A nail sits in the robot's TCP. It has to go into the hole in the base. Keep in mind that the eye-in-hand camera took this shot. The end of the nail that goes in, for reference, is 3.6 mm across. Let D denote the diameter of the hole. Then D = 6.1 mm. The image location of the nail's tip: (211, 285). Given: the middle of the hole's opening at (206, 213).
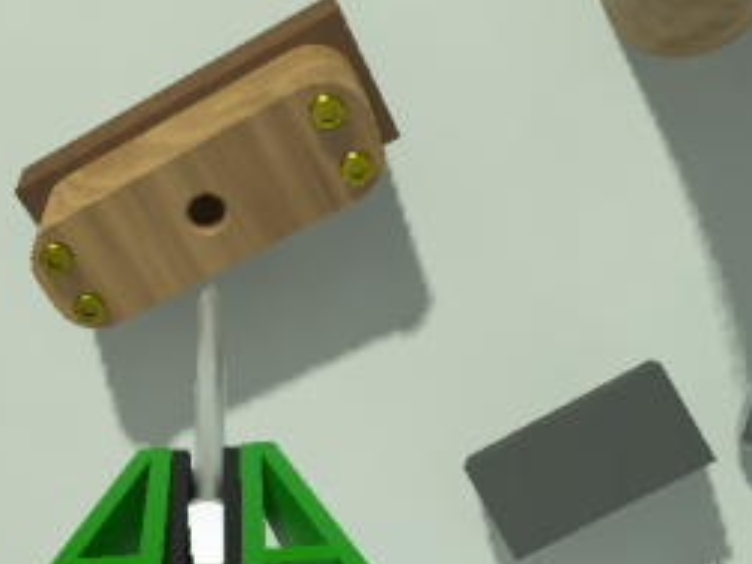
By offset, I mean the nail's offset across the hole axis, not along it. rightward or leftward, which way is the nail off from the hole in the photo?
rightward
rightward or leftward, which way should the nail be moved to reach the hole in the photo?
leftward
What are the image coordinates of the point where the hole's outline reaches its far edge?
(206, 230)
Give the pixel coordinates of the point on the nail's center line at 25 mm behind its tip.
(210, 367)
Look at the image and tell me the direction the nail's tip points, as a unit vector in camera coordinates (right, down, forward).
[0.02, -0.54, 0.84]
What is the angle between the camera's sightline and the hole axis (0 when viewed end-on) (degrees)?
22
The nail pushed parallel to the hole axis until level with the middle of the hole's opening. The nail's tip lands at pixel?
(212, 213)
